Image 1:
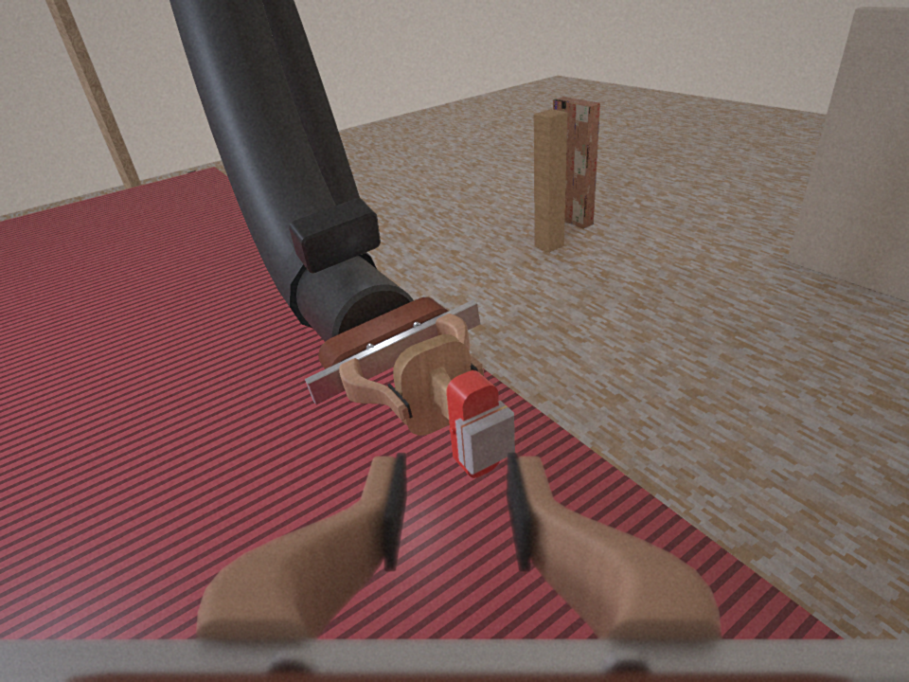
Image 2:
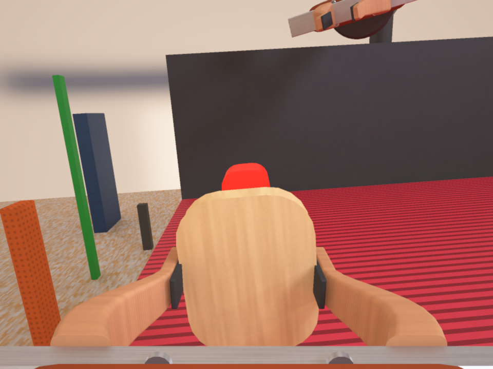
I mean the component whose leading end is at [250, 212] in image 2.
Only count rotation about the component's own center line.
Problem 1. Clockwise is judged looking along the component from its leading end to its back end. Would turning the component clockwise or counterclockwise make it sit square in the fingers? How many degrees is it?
5.4° counterclockwise

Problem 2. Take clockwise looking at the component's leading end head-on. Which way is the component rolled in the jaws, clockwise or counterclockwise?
Clockwise

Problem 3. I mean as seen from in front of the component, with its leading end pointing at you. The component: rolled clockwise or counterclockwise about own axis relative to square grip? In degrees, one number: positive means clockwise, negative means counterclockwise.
5.4

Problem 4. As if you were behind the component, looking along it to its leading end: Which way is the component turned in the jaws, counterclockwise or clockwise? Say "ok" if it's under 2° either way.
Counterclockwise
